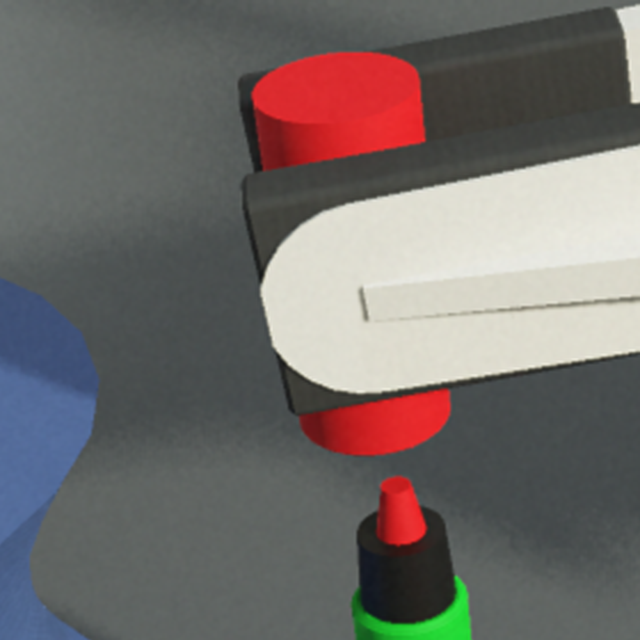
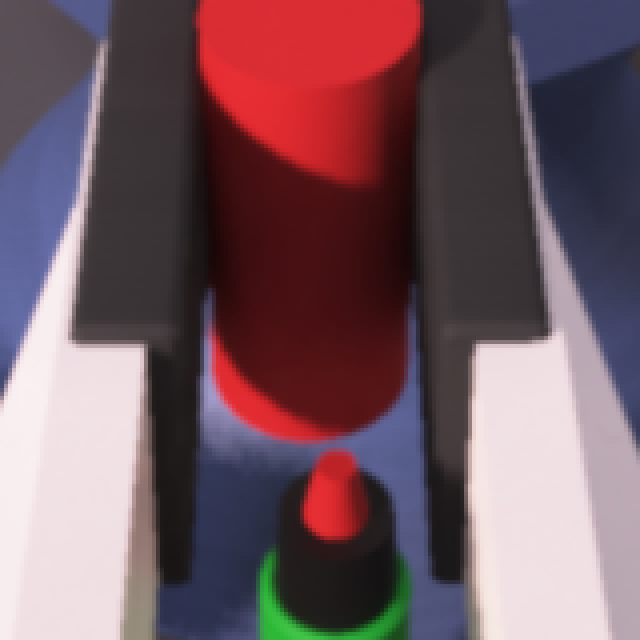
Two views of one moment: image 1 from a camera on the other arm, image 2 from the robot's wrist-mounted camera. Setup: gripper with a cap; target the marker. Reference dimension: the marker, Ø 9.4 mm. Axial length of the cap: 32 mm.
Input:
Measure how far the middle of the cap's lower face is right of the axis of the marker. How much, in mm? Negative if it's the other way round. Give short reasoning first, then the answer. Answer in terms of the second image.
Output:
Bottom at (310, 366), marker at (336, 465)
Gap along the axis ≈ 8.9 mm
Pushed straight on, it lands at (310, 452)
Its miss has a component of 25.8 px left
Scale that way ≈ 14.1 px/mm
Offset = 25.8 / 14.1 = 1.8 mm
Answer: -1.8

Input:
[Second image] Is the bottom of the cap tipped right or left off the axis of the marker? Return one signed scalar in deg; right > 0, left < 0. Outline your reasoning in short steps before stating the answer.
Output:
Bottom at (310, 366)
30 mm back along its center line: (309, 32)
If it were straight, that would be at (309, 32)
The difference has a component of 0.0 px right
At about 16.28 px/mm, that's 0.0 / 16.28 = 0.0 mm
Its upper end leans asin(0.0 / 30) = 0° that way
Answer: 0

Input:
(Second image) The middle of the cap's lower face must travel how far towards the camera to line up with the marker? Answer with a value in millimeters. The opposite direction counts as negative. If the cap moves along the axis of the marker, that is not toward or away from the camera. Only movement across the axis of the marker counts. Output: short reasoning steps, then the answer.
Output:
The second image: bottom at (310, 366), marker at (336, 465)
The first image: bottom at (375, 415), marker at (395, 485)
Let g be the gap along the axis, d the offset away from the second image's camera, and s the offset to the right in the second image
s ≈ -1.8 mm
In the second image it looks 6.5 mm out along the axis: 0.63 g + 0.77 d + 0.01 s = 6.5
In the first image it looks 6.4 mm out along the axis: 0.83 g + 0.56 s = 6.4
Solving: g = 8.9 mm, d = 1.2 mm
Answer: 1.2
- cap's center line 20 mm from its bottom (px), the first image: (351, 215)
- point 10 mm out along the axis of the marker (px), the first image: (385, 393)
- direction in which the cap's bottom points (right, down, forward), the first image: [0.09, 0.79, 0.61]
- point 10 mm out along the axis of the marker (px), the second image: (337, 368)
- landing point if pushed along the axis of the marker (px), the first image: (384, 497)
